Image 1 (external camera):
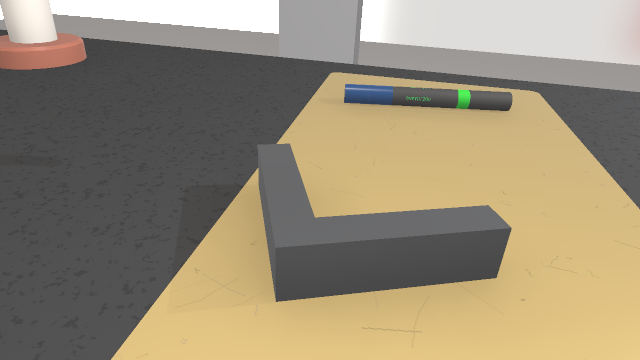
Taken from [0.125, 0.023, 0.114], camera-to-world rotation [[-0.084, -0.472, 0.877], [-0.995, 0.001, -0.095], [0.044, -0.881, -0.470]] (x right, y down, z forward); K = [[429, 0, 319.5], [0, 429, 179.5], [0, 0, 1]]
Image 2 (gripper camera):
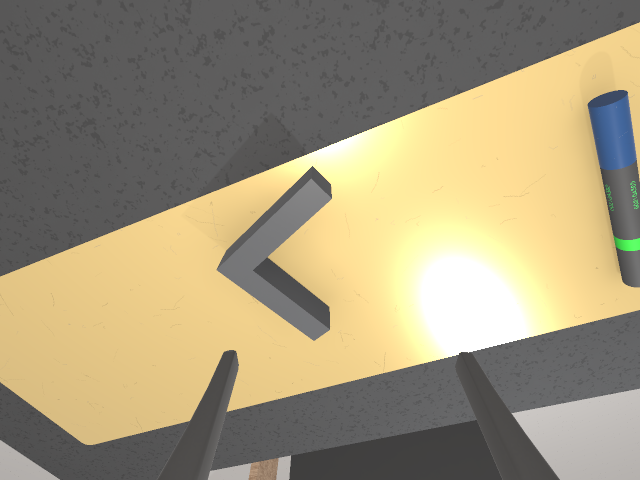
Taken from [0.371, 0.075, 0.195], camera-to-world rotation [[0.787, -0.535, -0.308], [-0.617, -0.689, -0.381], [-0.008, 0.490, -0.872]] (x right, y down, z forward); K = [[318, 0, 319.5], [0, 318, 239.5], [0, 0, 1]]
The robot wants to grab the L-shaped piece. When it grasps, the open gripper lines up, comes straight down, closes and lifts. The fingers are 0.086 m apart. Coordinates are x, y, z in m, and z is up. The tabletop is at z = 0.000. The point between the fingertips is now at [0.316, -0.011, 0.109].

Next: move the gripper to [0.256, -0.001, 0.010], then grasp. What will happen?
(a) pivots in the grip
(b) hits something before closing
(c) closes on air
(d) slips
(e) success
e
